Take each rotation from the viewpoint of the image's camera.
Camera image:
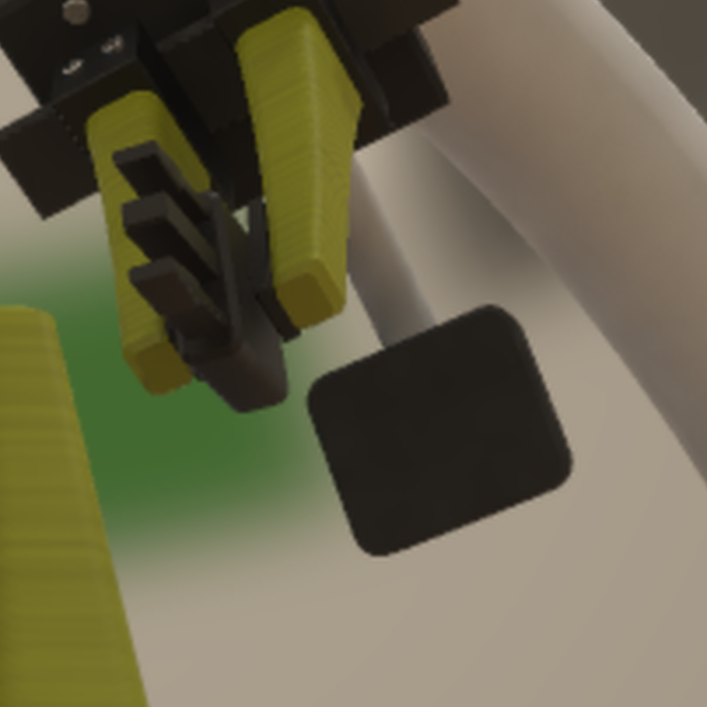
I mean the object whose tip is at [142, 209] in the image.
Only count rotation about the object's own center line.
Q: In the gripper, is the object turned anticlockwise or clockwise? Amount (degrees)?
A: 8 degrees clockwise
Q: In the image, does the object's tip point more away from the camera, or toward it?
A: toward
